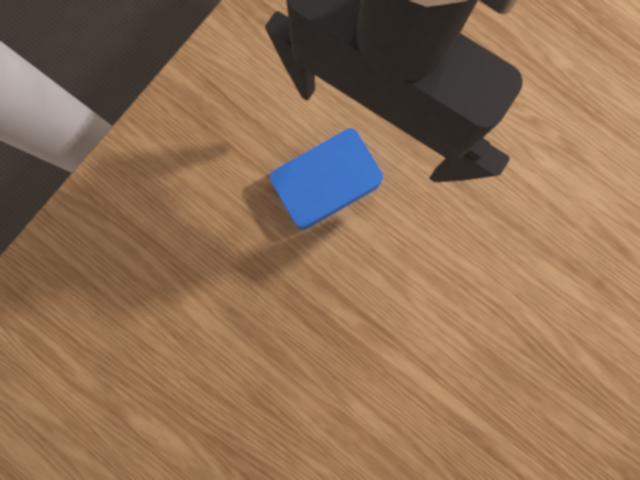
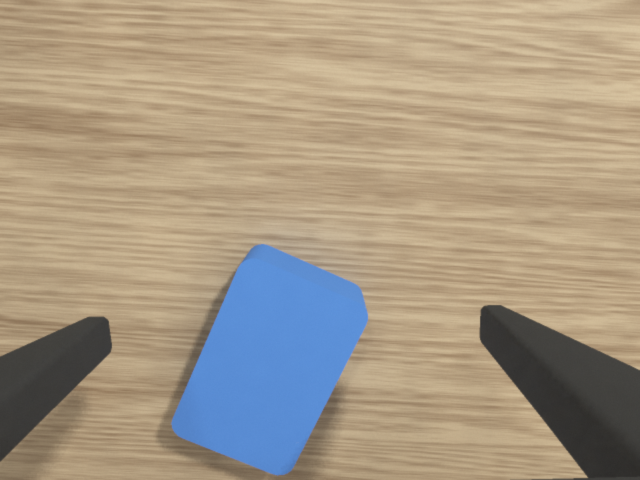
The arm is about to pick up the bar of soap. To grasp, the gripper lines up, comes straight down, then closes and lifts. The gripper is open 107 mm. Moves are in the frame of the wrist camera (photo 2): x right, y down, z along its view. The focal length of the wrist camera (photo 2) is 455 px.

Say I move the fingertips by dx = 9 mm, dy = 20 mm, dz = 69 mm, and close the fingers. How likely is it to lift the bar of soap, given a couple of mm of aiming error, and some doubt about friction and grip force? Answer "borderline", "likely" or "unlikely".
borderline

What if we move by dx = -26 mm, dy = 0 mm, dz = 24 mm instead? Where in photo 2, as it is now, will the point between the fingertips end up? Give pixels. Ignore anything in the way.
[222, 315]
